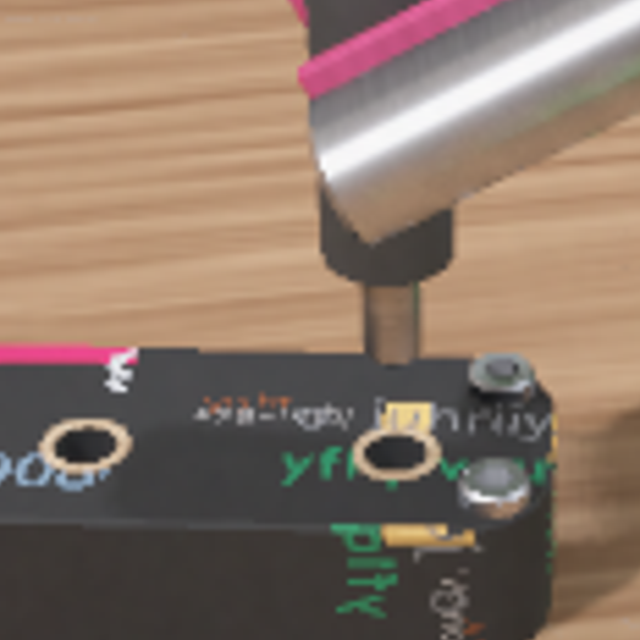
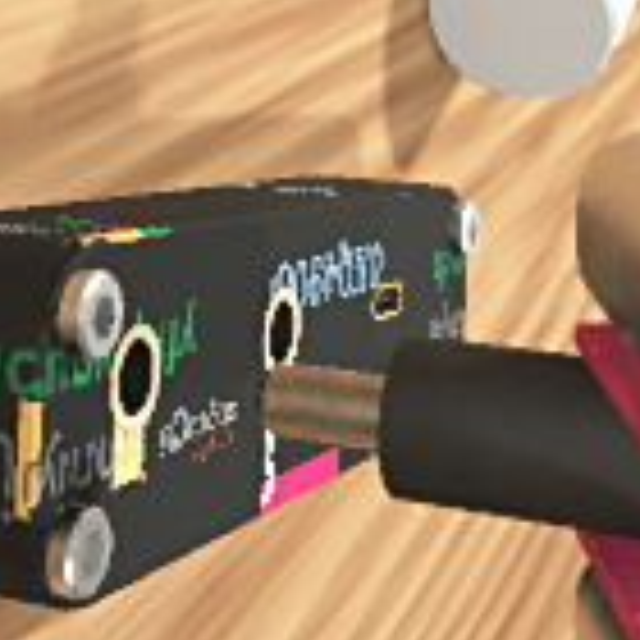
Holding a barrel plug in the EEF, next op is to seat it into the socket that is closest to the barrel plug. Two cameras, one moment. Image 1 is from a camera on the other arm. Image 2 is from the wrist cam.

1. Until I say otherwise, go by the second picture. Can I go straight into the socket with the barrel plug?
Yes. It's lined up and straight, so guide it straight in.
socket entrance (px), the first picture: [396, 453]
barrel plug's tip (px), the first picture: [393, 354]
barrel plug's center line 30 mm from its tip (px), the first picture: [379, 49]
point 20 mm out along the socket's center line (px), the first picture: [388, 272]
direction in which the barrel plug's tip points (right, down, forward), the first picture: [-0.01, 0.69, 0.72]
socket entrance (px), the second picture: [135, 377]
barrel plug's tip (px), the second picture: [266, 396]
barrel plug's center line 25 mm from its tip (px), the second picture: [596, 444]
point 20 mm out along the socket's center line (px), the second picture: [375, 411]
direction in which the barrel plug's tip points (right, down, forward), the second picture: [-0.89, -0.04, 0.46]
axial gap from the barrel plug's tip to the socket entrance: 11 mm
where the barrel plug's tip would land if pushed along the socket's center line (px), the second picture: [135, 377]
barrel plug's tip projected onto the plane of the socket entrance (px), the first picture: [397, 453]
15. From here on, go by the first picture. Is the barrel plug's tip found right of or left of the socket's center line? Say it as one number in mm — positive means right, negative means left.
0
